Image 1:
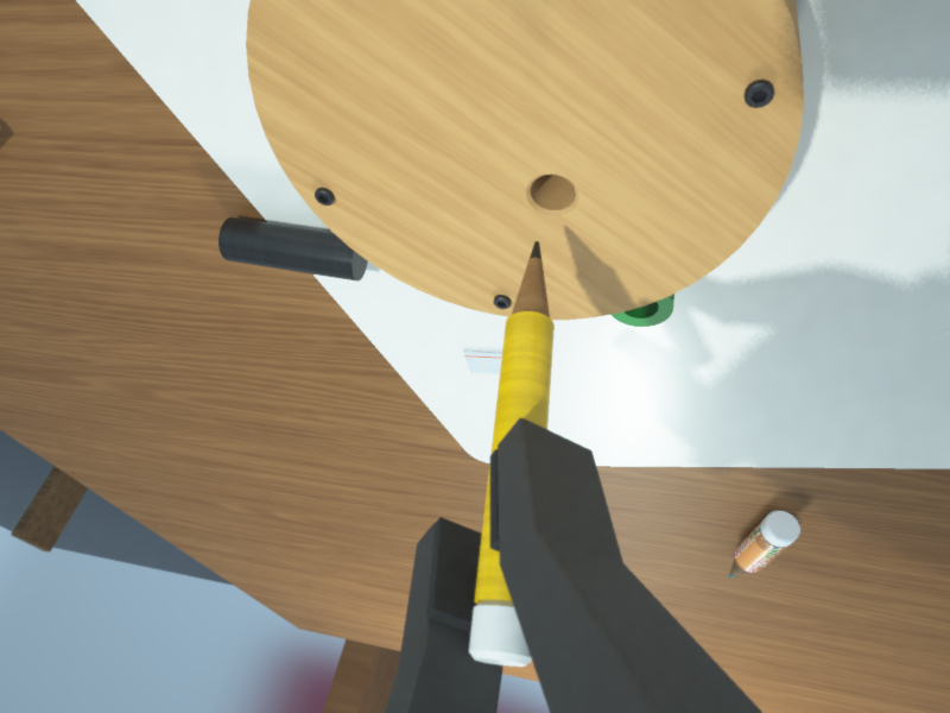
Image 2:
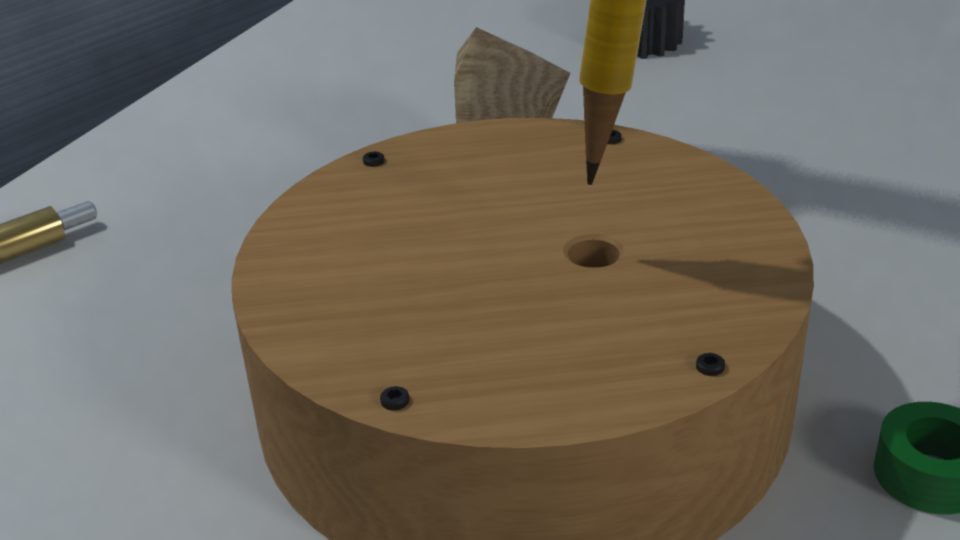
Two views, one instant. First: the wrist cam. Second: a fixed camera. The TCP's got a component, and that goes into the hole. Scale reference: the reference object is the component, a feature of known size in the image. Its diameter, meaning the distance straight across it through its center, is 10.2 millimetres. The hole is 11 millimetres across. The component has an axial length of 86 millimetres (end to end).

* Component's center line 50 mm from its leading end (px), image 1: (518, 449)
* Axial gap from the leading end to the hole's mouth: 16.4 mm
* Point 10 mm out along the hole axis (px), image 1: (545, 224)
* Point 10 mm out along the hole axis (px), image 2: (594, 209)
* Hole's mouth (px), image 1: (552, 195)
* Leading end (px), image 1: (537, 242)
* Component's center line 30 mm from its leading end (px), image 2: (611, 45)
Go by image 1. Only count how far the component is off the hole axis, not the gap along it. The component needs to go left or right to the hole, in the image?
Right
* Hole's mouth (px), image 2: (593, 250)
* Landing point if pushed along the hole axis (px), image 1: (548, 193)
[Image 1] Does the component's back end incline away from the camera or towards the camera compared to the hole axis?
Away
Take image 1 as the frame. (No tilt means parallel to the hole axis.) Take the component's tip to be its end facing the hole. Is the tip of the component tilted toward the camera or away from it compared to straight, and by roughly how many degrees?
Toward the camera, 3°
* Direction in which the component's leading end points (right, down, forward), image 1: [0.11, -0.86, 0.49]
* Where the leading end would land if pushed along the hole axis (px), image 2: (588, 251)
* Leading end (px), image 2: (589, 183)
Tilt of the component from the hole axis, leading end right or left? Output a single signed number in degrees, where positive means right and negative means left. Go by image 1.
-6
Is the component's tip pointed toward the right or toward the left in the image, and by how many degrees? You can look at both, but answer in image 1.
Toward the left, 6°
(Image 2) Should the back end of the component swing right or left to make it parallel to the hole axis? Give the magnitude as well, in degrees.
Left, 7°
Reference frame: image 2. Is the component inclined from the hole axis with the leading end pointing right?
No
